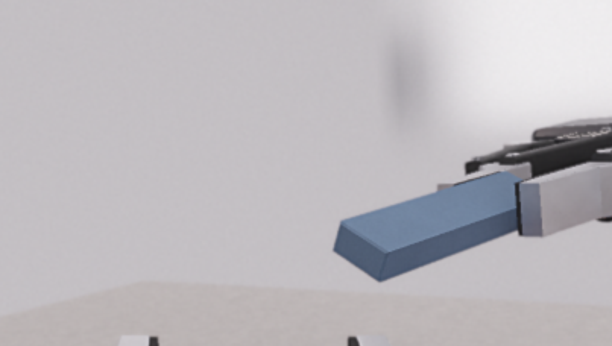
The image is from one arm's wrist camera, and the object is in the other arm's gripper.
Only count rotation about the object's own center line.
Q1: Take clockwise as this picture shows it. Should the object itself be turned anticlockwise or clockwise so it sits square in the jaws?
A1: Anticlockwise
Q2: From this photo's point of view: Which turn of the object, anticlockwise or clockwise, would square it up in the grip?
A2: Anticlockwise
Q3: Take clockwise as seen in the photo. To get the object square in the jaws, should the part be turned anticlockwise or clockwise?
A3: Anticlockwise
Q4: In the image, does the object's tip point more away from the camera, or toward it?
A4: Toward
